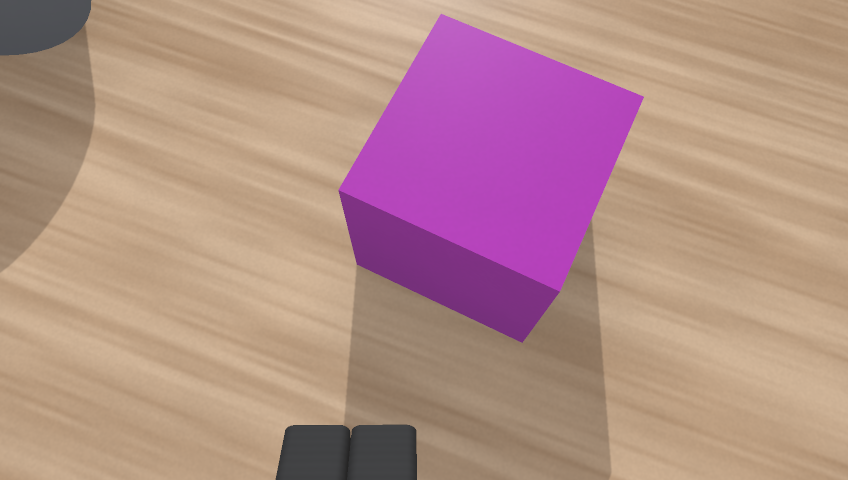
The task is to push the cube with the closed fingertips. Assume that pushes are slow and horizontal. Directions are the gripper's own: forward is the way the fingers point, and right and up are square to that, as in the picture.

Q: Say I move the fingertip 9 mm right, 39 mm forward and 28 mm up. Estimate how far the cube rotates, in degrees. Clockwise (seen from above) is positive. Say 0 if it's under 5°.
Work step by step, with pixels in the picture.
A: The push goes from (352, 446) to (408, 179).
In the picture, it goes mostly up.
The center of mass is at (484, 189). Projected to the push's height, it's at (487, 176).
The push's line passes left of the center of mass.
Pushing up, left of the center of mass, turns it clockwise.
Answer: 16
